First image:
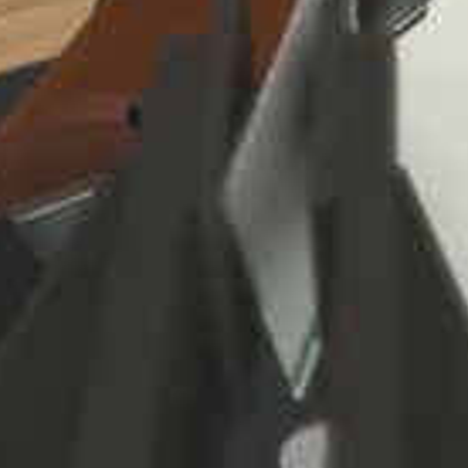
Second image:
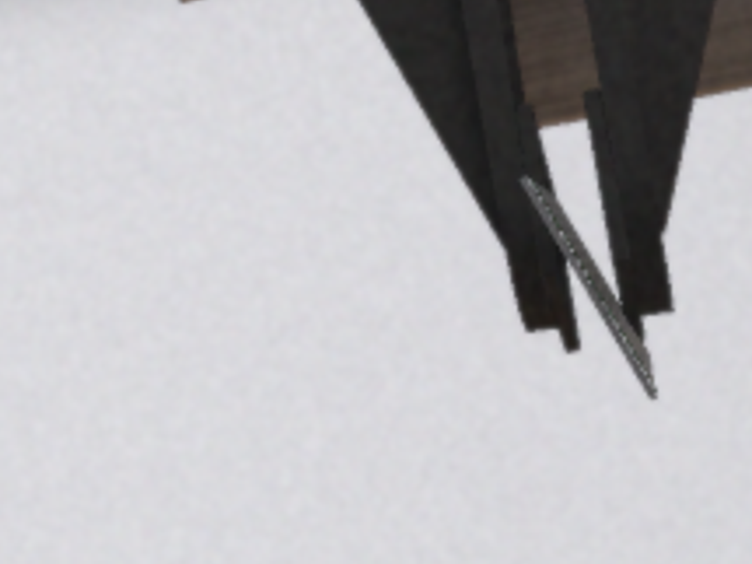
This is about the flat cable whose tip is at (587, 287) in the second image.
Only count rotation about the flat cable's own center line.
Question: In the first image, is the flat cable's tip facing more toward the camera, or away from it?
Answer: away

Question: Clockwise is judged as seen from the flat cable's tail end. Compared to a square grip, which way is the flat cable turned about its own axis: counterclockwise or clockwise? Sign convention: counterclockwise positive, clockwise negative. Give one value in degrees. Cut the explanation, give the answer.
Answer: -19

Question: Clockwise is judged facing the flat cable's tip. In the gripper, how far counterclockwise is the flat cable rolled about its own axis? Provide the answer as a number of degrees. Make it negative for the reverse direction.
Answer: 19

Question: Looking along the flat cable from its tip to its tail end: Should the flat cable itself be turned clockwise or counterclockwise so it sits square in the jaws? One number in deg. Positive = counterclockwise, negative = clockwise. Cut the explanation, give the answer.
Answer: -19
